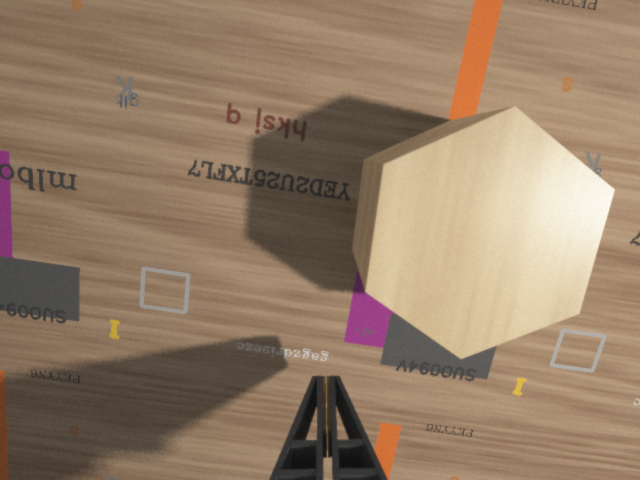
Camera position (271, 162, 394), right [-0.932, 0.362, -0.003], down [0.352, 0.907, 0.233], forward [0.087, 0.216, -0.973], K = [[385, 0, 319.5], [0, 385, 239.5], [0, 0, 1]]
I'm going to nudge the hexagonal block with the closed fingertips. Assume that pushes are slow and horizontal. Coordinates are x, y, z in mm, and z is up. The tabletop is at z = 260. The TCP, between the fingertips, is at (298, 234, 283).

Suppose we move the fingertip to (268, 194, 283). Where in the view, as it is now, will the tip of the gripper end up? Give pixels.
(370, 245)

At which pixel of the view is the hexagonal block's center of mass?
(455, 225)

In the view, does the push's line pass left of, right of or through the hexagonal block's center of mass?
Left of it

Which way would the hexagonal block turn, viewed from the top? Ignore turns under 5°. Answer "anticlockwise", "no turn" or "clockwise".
clockwise
